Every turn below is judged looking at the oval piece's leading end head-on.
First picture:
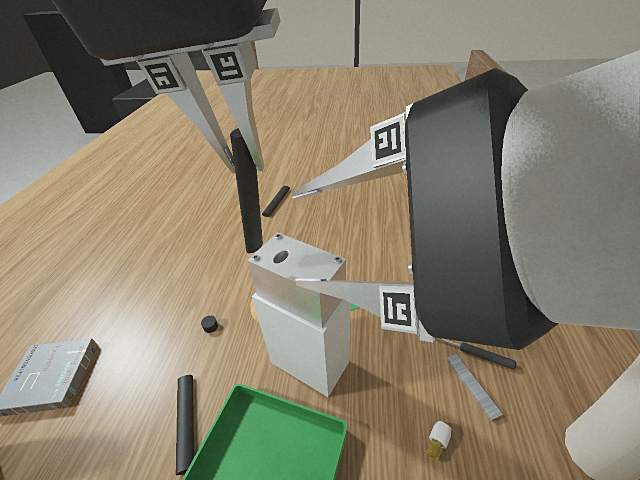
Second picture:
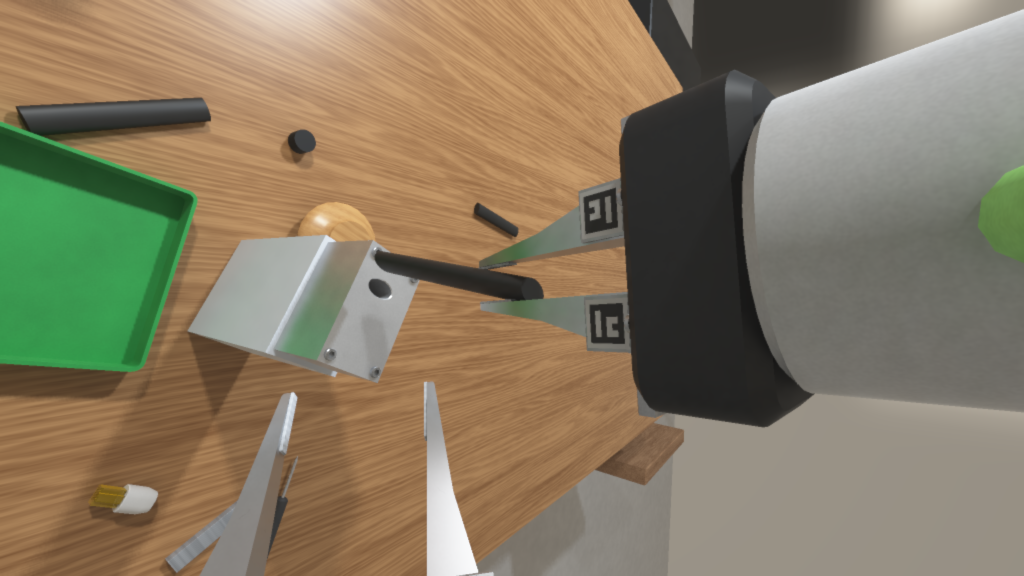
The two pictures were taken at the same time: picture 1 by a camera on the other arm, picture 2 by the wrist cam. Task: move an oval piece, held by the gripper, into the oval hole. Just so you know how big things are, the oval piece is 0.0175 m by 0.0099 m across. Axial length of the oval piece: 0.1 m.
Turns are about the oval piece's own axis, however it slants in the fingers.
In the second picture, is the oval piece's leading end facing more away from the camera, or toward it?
away
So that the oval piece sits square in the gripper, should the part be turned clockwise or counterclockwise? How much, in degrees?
25 degrees clockwise
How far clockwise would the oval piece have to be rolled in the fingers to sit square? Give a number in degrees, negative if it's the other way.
25
